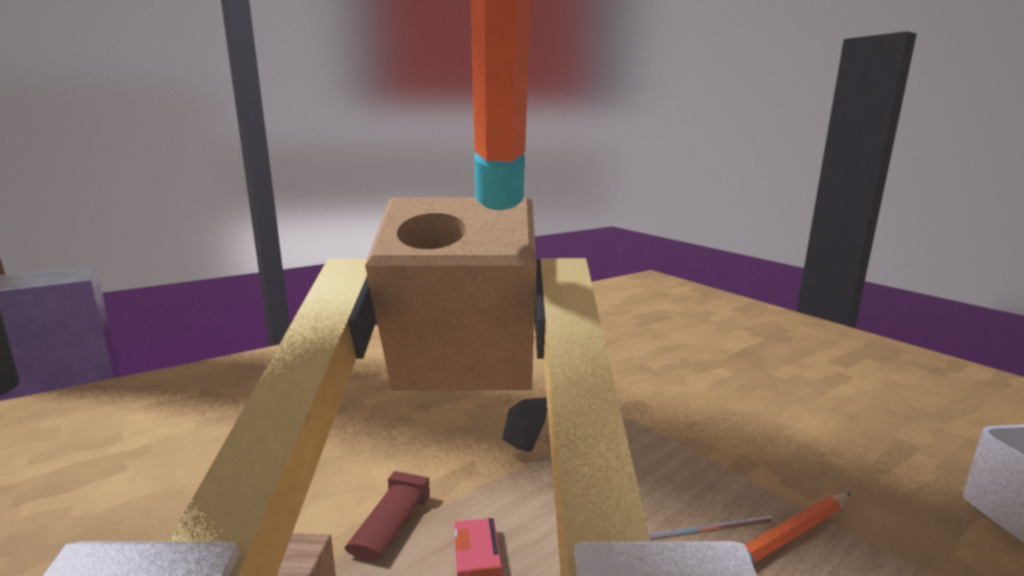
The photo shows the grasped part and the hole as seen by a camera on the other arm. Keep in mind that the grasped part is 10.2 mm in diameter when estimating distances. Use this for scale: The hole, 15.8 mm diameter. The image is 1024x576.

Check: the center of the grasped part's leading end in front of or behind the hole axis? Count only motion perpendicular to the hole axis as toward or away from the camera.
In front
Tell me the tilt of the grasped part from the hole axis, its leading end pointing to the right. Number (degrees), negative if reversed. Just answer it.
-1
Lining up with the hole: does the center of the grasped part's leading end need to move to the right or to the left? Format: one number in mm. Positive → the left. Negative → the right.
15.4
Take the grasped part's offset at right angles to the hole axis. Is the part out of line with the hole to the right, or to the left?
right
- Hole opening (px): (431, 230)
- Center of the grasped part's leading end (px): (499, 200)
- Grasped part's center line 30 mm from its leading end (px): (500, 50)
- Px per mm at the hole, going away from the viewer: 2.3
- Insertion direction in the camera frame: [0.00, 0.79, 0.62]
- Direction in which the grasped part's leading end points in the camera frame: [-0.02, 0.79, 0.61]
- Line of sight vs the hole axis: 58°
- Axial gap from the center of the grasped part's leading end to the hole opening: 9.4 mm
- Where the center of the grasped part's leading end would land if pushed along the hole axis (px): (500, 238)
